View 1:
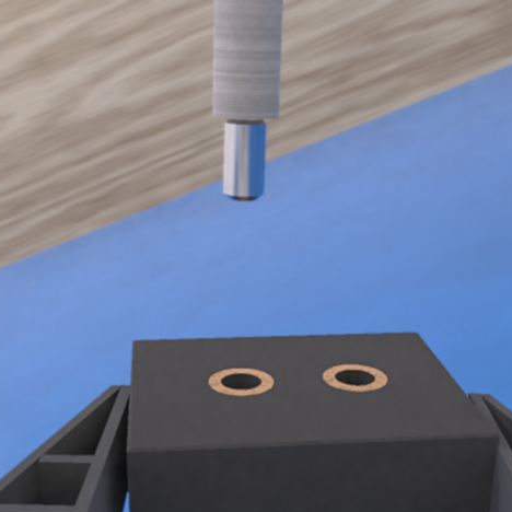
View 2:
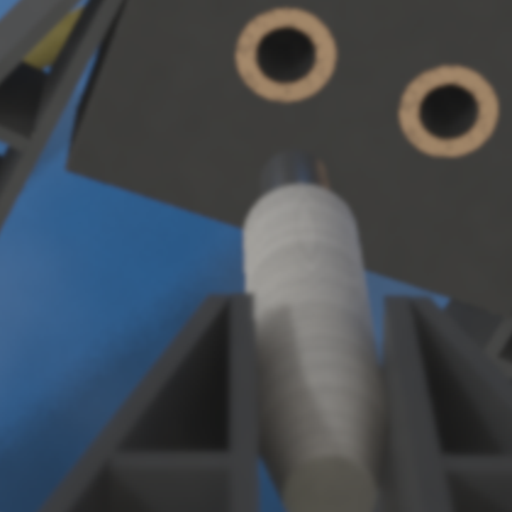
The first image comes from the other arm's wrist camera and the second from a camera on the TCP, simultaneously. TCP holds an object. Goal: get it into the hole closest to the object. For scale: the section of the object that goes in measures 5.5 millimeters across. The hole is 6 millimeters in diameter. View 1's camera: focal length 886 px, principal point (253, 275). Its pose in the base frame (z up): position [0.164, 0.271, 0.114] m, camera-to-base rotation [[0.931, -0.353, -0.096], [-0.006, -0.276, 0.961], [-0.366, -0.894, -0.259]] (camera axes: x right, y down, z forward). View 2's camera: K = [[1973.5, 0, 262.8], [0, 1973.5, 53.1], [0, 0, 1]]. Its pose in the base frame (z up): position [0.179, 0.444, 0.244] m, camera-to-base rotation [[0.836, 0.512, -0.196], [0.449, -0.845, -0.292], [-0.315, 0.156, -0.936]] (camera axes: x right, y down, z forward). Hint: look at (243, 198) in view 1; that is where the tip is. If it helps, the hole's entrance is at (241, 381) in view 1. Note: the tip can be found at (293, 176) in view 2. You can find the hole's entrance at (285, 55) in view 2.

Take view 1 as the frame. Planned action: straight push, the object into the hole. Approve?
Yes. It's lined up and straight, so push it straight in.
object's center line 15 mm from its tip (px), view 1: (246, 84)
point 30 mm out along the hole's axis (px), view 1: (243, 176)
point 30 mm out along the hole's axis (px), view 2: (294, 189)
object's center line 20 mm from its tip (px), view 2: (306, 290)
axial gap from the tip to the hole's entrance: 27.0 mm
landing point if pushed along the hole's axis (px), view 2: (285, 57)
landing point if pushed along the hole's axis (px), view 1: (241, 382)
